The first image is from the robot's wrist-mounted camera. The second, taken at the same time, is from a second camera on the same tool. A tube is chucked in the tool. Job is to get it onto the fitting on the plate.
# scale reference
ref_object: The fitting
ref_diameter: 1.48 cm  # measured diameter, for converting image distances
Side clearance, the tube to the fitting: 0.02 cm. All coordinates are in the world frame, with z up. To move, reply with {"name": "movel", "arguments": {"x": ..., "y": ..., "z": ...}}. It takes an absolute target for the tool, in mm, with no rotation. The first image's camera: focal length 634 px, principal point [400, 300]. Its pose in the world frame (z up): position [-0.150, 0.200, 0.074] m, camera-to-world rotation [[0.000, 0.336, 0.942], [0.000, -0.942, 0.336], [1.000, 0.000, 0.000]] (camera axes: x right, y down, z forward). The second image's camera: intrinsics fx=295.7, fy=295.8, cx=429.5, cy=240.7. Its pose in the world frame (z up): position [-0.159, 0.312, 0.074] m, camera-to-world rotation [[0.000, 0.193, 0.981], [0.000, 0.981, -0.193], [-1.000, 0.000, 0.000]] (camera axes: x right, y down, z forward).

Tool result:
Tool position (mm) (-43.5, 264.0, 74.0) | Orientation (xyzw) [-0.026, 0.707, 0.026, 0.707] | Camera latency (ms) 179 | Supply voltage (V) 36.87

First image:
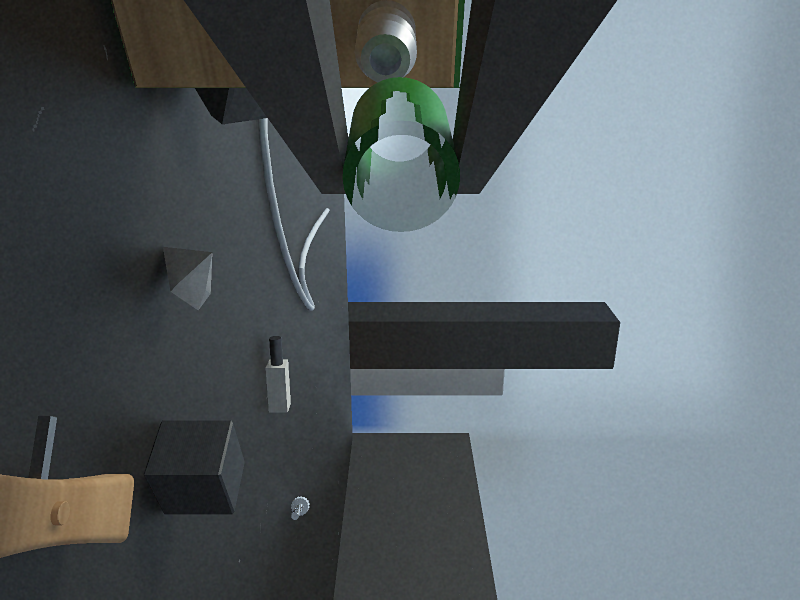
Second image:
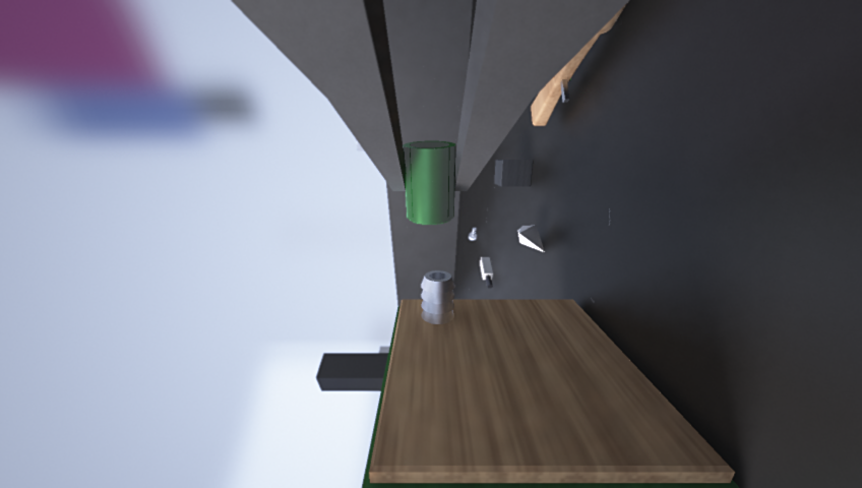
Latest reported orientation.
[-0.026, 0.707, 0.026, 0.707]
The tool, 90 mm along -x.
{"name": "movel", "arguments": {"x": -133.5, "y": 264.0, "z": 74.0}}
